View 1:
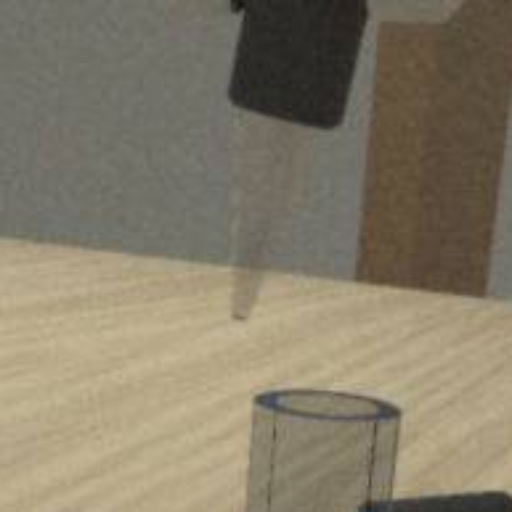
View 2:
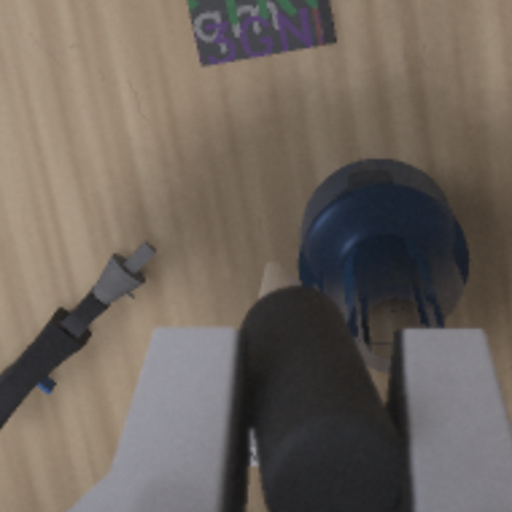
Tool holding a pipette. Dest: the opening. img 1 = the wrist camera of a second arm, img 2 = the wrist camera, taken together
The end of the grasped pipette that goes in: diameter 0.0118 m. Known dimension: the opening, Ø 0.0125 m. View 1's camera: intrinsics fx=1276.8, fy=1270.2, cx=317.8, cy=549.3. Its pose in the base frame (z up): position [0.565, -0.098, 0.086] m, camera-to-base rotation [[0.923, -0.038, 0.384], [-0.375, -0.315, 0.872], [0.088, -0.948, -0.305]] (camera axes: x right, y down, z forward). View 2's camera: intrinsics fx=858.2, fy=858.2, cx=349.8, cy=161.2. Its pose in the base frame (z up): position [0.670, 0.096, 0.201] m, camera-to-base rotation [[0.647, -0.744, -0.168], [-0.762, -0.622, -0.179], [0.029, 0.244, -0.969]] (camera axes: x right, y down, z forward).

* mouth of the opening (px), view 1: [327, 404]
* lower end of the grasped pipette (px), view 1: [238, 317]
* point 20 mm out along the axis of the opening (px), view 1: [343, 236]
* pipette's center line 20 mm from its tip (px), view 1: [271, 171]
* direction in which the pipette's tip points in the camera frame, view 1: [-0.23, 0.90, 0.36]
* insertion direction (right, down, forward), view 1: [-0.09, 0.95, 0.31]
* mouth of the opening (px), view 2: [395, 329]
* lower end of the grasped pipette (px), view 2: [272, 267]
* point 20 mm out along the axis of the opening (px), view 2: [405, 383]
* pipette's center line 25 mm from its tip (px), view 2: [290, 327]
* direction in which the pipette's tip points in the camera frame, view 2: [-0.19, -0.23, 0.95]
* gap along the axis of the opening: 6.3 mm
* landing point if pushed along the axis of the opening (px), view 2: [274, 254]
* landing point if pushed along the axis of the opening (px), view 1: [235, 363]

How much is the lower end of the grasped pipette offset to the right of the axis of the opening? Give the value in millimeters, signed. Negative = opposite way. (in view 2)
-21.6

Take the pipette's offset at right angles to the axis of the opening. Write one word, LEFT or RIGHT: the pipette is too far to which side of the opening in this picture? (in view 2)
LEFT

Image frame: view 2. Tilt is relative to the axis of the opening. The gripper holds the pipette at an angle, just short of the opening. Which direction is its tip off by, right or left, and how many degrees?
Left, 9.4 degrees

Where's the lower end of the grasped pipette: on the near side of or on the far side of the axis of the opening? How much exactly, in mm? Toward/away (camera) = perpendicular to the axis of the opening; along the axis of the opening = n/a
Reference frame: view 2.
15.5 mm to the near side

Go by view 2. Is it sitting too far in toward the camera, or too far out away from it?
Too far in toward the camera
